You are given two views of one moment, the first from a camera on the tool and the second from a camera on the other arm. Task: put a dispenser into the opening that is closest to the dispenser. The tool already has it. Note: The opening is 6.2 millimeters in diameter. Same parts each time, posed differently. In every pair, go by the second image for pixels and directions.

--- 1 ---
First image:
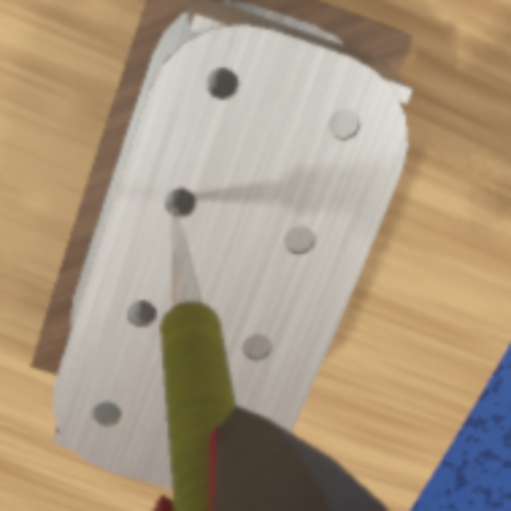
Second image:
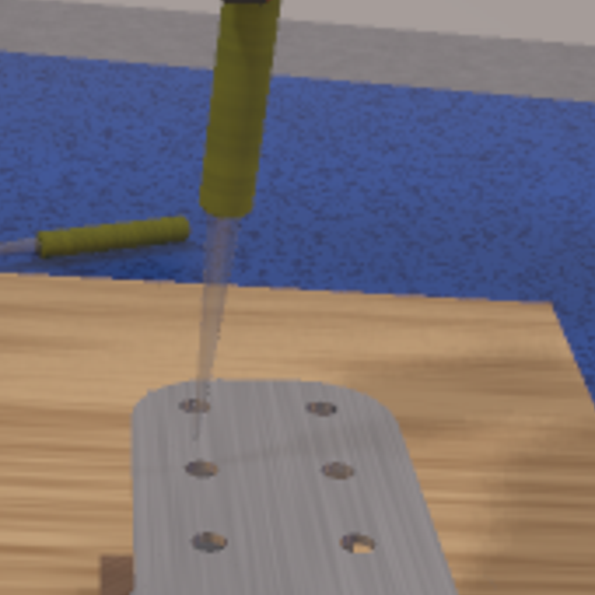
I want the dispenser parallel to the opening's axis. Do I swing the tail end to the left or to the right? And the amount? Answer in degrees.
left, 4 degrees
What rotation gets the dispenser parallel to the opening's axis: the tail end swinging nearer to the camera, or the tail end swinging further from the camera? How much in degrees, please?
further, 3 degrees
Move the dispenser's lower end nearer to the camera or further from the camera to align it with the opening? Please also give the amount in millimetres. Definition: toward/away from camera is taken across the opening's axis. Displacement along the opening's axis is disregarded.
nearer, 0.2 mm
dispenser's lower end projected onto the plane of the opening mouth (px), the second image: [194, 468]

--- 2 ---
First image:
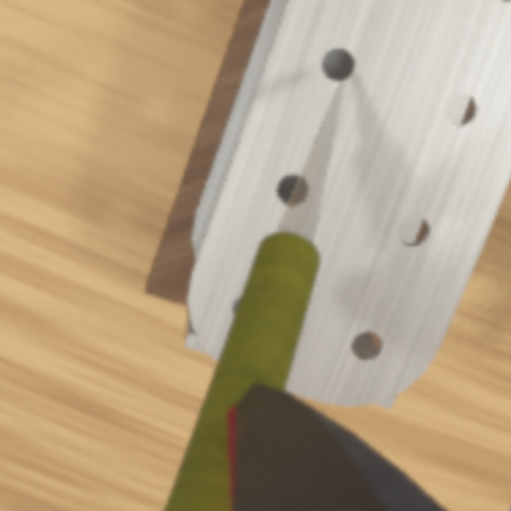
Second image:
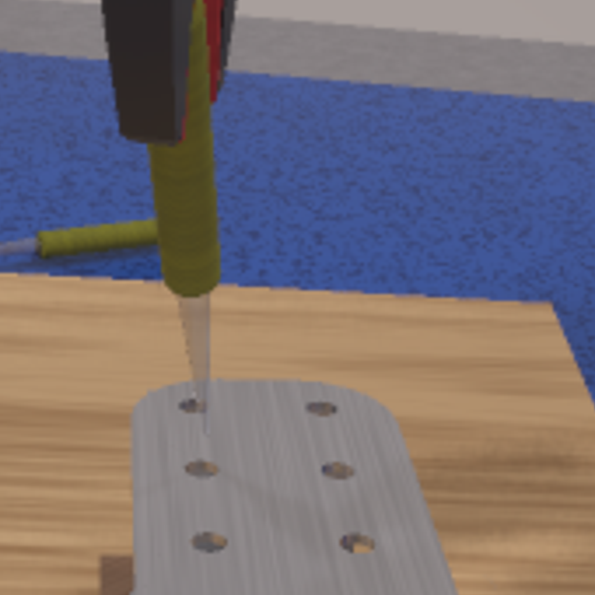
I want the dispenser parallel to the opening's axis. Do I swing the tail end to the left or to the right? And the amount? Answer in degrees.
right, 4 degrees
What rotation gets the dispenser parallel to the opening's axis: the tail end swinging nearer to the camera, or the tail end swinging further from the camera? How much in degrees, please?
further, 30 degrees
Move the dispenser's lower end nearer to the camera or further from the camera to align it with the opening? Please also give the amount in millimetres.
further, 2.7 mm
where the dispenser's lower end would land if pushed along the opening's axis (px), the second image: [203, 476]

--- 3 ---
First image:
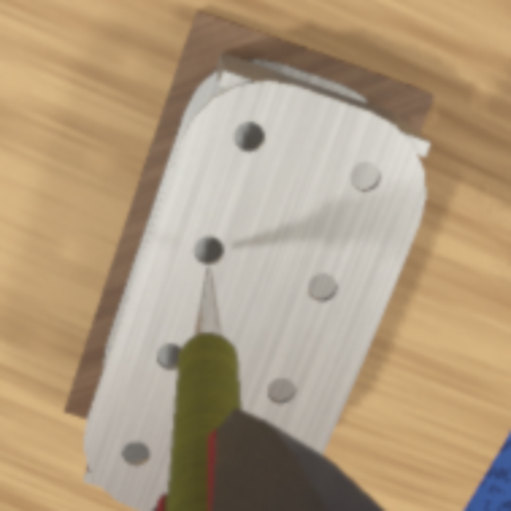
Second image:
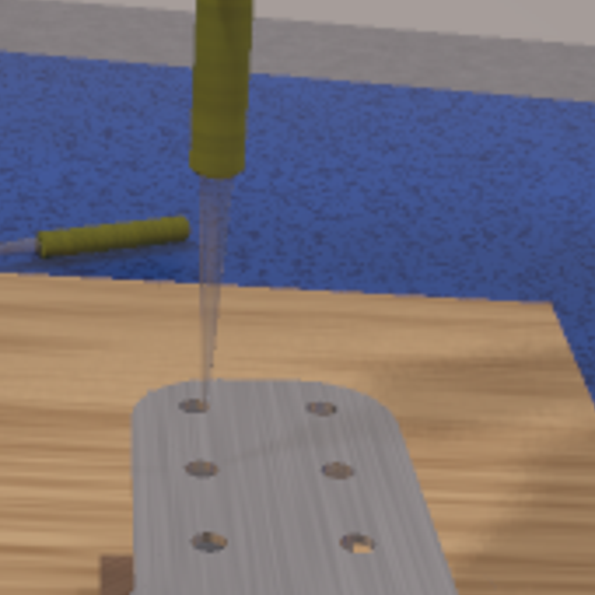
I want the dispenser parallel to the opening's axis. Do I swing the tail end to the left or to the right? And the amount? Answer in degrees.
0 degrees
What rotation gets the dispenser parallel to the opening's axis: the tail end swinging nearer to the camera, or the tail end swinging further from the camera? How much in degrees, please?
0 degrees
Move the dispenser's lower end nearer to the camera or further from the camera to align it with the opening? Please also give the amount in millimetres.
0.0 mm
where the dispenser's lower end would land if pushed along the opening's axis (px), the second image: [201, 469]

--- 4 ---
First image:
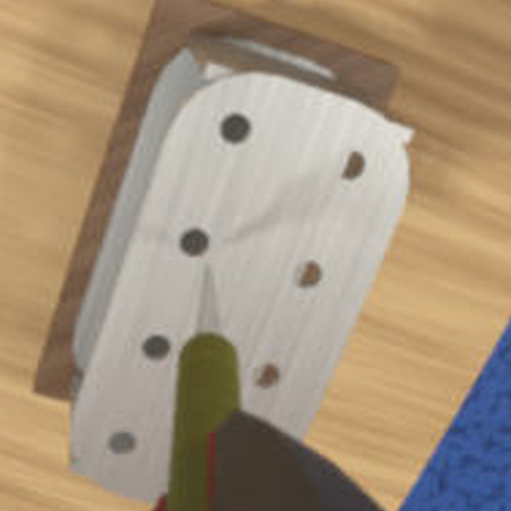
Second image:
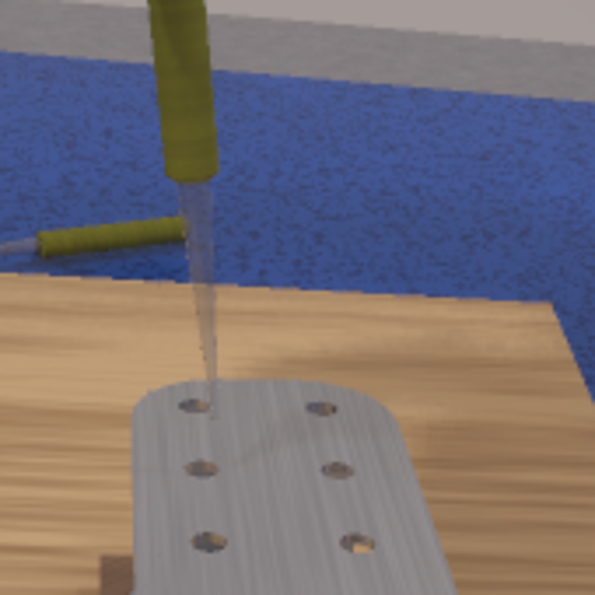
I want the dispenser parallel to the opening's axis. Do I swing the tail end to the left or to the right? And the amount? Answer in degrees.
right, 8 degrees
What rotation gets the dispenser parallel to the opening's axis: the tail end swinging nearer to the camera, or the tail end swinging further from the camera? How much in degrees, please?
nearer, 2 degrees
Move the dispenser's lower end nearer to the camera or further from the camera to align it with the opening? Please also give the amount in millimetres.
further, 0.4 mm
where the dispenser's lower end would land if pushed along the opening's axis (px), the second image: [213, 470]

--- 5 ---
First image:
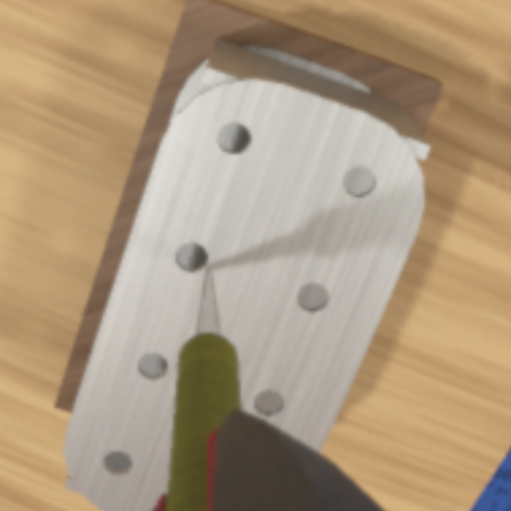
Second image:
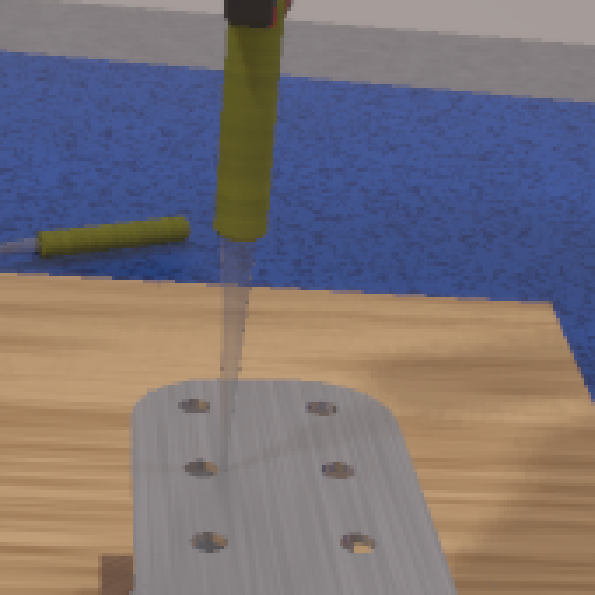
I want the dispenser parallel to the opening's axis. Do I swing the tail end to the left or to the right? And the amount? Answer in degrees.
left, 1 degree
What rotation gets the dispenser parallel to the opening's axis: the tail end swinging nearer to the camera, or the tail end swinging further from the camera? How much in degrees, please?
nearer, 4 degrees
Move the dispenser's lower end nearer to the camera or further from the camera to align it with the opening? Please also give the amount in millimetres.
further, 0.6 mm
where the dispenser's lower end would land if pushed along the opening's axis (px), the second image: [222, 471]

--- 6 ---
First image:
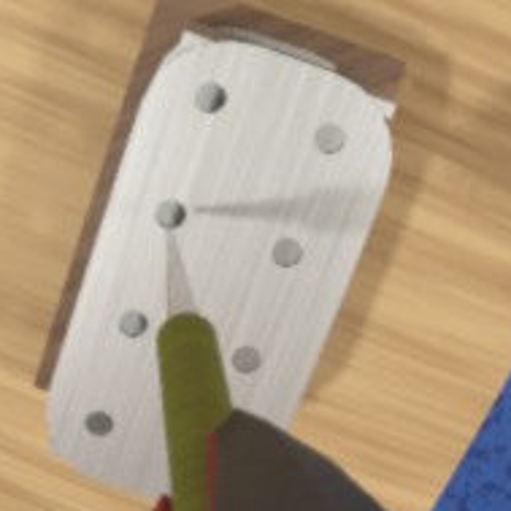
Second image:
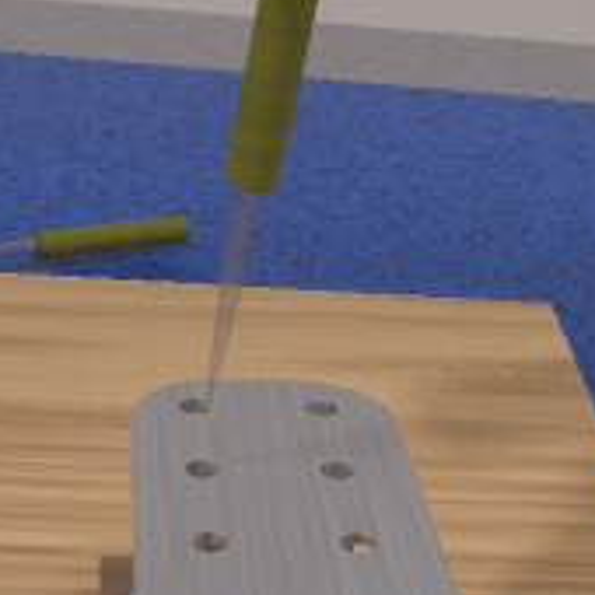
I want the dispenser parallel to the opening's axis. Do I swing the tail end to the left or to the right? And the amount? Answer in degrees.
left, 7 degrees
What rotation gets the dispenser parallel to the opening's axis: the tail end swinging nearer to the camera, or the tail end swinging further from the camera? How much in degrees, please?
further, 3 degrees
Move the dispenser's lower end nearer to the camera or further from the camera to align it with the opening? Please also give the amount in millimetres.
further, 0.1 mm
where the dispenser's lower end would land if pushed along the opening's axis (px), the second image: [202, 469]
